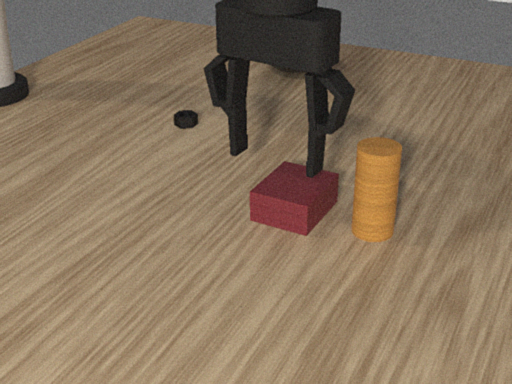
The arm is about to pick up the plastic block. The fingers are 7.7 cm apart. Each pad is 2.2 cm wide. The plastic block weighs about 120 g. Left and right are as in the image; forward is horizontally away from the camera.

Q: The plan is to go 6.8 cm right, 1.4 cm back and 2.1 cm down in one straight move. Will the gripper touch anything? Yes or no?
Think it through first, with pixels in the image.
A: Path of the gripper's tip: (275, 161) to (347, 188)
Height above the table: 4.5 cm to 2.4 cm
After 2.4 cm, a finger hits the cylinder at (359, 141).
Answer: Yes
